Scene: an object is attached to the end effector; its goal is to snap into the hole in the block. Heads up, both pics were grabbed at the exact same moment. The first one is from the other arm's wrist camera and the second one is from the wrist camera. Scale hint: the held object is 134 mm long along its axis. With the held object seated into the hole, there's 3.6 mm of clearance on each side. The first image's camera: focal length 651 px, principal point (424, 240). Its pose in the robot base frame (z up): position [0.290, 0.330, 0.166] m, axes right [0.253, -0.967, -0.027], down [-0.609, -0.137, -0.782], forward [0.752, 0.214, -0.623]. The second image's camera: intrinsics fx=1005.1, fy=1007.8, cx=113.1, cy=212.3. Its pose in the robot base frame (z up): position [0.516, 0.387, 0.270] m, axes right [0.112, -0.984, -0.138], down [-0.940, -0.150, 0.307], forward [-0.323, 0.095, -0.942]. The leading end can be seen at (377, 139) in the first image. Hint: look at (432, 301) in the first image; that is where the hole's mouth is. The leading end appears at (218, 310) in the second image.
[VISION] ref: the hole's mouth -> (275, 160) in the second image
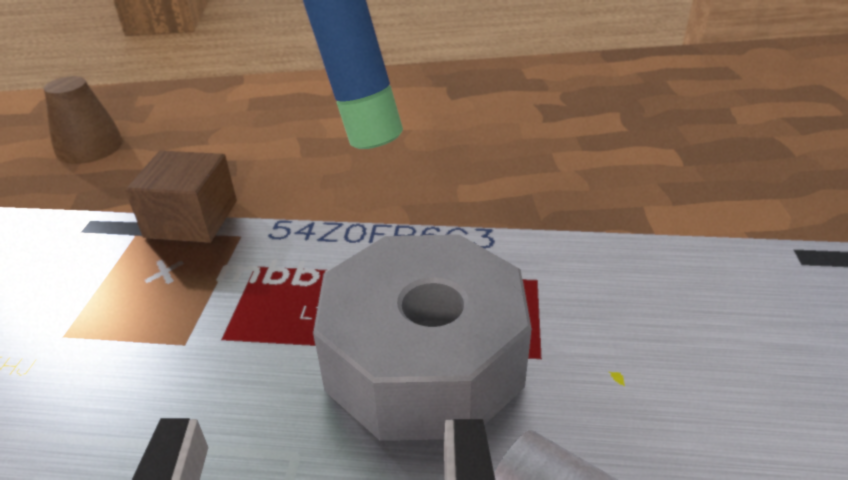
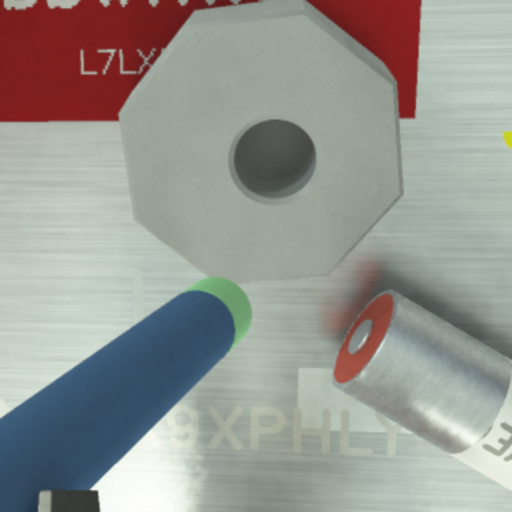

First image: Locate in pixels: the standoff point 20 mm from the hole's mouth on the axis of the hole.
(431, 256)
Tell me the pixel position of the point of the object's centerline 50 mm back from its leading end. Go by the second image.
(128, 385)
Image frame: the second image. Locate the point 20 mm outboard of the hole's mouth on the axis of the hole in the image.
(276, 181)
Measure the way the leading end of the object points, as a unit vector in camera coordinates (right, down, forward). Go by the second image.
[0.38, -0.15, 0.91]
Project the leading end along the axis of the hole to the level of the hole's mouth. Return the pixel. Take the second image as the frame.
(228, 206)
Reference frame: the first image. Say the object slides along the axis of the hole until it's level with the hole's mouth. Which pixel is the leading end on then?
(392, 325)
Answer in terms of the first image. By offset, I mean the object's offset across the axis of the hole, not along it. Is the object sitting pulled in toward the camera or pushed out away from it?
Pulled in toward the camera, 10.6 mm.
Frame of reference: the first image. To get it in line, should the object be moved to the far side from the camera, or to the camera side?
To the far side from the camera, 10.6 mm.
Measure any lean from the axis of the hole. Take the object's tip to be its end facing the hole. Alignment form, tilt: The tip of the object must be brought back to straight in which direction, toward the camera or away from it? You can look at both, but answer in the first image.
The tip must be brought back 11° away from the camera.
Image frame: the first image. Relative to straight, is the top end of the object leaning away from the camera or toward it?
It leans 11 degrees away from the camera.
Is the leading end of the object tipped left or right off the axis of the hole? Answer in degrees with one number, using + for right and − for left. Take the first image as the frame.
+13
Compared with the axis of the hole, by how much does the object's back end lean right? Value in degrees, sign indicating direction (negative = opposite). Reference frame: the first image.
-13
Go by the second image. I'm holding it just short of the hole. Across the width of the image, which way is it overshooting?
To the left.
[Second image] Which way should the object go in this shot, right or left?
It should go right.
